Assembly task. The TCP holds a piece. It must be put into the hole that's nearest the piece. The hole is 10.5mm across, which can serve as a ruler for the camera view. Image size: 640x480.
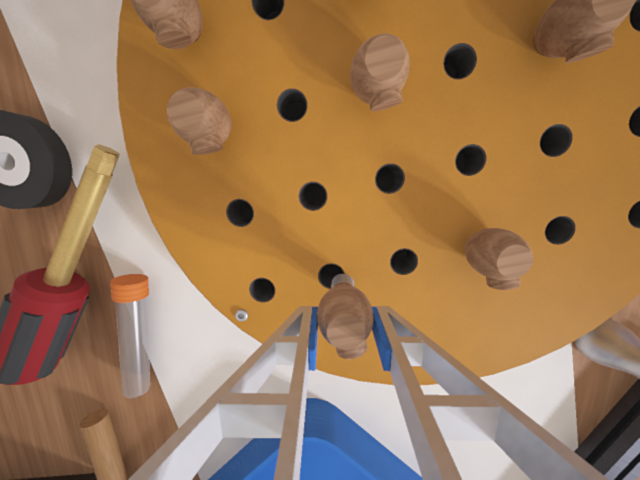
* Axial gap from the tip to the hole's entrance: 0.6 mm
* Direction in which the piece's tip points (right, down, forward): [0.06, -0.23, 0.97]

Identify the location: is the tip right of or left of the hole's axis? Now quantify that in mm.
4.6 mm right

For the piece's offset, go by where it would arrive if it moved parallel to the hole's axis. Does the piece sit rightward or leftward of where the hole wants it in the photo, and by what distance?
Rightward, 4.6 mm
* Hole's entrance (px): [331, 276]
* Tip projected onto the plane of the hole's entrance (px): [342, 283]
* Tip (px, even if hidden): [342, 284]

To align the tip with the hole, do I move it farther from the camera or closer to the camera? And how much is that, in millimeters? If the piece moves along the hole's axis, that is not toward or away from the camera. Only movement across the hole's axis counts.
3.6 mm closer

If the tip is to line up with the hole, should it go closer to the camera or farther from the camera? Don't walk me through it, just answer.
Closer

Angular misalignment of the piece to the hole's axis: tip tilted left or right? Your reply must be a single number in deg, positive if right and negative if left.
1

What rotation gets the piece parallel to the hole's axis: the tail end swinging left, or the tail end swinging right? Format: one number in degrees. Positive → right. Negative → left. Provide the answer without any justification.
1
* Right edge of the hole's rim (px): [343, 275]
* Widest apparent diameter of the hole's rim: 25 px
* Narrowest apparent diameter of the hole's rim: 23 px
